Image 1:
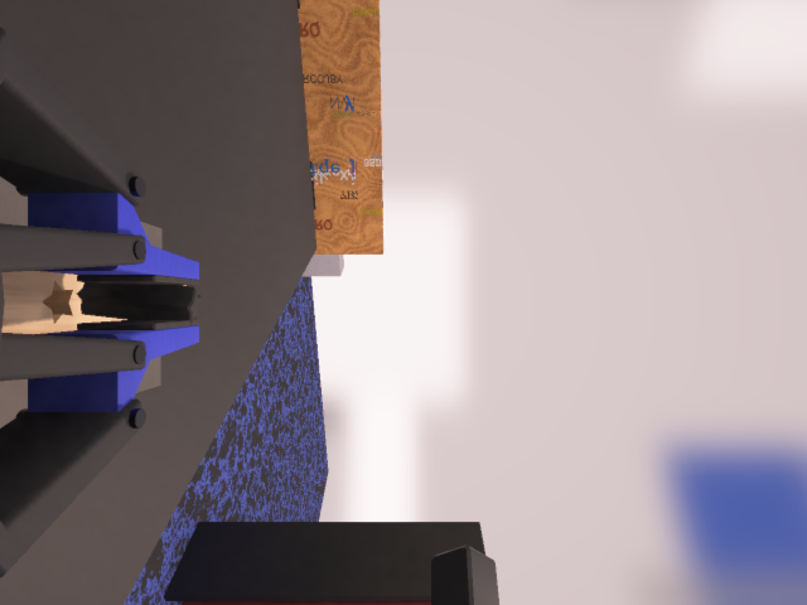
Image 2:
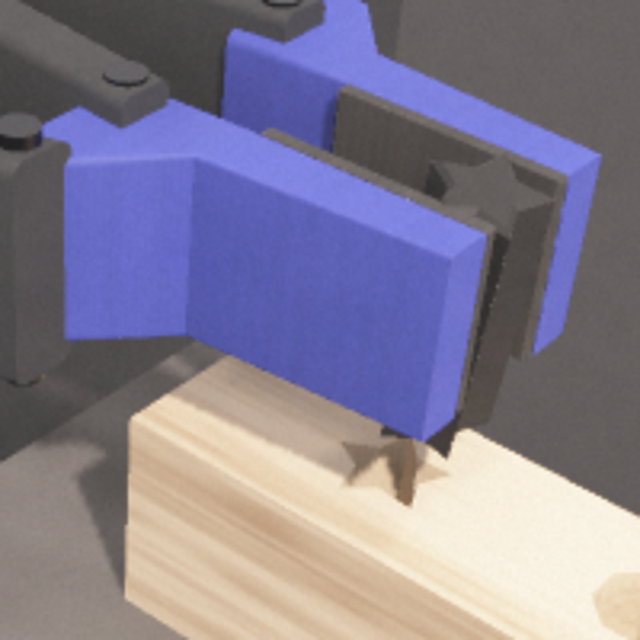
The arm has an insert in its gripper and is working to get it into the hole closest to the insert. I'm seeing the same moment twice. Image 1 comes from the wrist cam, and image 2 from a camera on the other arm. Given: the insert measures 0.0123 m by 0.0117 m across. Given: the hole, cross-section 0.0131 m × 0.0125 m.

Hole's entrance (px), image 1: (59, 302)
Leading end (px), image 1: (86, 293)
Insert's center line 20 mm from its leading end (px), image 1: (156, 302)
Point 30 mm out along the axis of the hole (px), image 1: (160, 302)
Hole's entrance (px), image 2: (390, 468)
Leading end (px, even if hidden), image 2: (428, 419)
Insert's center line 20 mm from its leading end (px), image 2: (463, 281)
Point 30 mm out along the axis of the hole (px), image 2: (428, 226)
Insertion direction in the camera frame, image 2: [-0.05, 0.72, 0.69]
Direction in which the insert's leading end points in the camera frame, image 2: [-0.07, 0.58, 0.81]
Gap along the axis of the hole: 6.4 mm
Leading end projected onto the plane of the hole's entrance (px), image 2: (420, 466)
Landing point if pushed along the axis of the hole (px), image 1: (64, 293)

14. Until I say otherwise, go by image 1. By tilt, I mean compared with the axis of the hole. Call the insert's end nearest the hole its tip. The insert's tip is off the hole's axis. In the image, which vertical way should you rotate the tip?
Down

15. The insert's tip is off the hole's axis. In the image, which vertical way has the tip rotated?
Up

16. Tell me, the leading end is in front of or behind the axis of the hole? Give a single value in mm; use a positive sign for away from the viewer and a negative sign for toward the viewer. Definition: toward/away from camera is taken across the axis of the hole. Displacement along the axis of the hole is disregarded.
+2.2

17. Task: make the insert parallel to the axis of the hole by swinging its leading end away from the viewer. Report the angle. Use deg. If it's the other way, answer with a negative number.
+8

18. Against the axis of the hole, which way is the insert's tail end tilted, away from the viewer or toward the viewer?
Away

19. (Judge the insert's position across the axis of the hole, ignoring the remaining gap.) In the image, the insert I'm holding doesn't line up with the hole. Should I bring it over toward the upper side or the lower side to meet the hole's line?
lower
